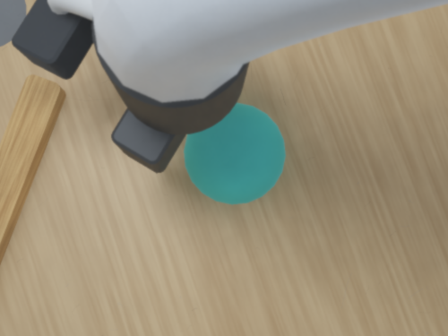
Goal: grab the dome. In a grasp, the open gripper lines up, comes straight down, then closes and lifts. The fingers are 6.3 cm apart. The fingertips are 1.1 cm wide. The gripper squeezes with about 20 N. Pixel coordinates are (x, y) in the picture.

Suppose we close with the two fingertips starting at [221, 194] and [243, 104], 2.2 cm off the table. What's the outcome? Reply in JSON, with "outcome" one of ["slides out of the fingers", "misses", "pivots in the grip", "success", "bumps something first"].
{"outcome": "slides out of the fingers"}
